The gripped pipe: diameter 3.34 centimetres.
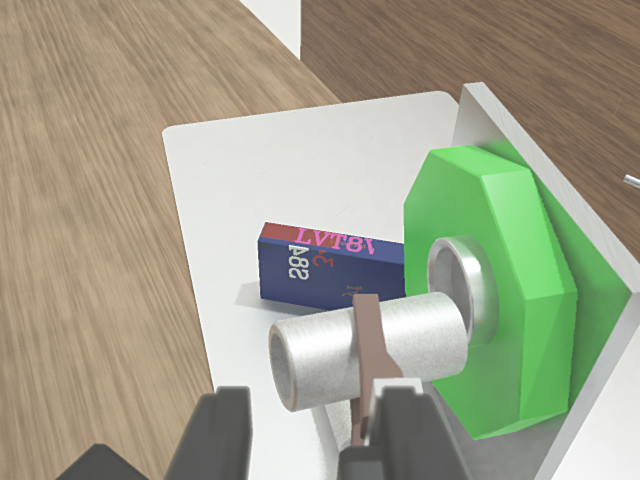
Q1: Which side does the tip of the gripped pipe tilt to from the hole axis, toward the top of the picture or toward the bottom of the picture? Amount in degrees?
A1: 1° up

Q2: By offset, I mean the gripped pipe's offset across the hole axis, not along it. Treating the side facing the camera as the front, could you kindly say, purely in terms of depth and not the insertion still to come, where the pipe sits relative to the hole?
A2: In front of it

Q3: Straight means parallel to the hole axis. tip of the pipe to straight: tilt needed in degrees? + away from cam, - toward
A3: -8°
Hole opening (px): x=448, y=293
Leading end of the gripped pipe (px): x=444, y=333
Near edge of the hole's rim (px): x=466, y=289
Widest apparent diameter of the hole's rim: 93 px
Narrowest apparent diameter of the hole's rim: 34 px
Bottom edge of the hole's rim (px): x=457, y=339
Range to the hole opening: 27.4 cm
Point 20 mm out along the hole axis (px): x=403, y=301
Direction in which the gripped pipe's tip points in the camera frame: [0.94, -0.14, 0.31]
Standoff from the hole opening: 8.9 mm
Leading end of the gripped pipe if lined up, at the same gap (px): x=428, y=296
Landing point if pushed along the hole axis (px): x=465, y=329
